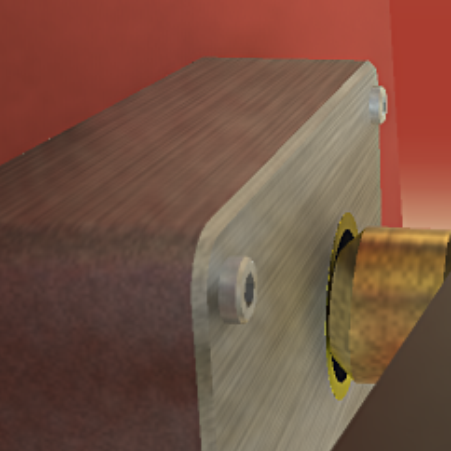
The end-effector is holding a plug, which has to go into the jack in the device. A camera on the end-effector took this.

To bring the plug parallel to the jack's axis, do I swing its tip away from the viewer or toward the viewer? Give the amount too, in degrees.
1° away
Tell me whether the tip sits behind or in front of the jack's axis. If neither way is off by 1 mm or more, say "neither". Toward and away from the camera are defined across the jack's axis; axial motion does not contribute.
In front
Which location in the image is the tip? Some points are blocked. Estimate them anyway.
(339, 303)
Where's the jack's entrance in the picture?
(345, 305)
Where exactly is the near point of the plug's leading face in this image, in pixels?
(330, 303)
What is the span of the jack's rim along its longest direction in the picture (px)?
154
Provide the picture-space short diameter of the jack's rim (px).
28
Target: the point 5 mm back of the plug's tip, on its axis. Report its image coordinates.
(386, 304)
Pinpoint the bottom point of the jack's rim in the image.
(341, 382)
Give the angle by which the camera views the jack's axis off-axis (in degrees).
80
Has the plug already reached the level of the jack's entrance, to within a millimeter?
Yes
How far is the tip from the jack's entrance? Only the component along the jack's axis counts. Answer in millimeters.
0.4 mm
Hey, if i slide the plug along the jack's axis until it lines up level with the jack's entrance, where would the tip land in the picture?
(336, 303)
